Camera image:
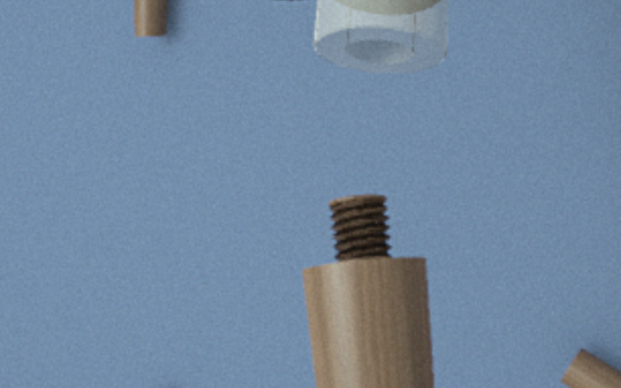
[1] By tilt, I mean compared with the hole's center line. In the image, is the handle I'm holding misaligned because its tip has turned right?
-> No

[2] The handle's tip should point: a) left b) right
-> b

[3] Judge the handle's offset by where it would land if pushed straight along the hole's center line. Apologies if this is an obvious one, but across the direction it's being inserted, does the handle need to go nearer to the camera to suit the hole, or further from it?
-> further

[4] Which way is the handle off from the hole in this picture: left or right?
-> left
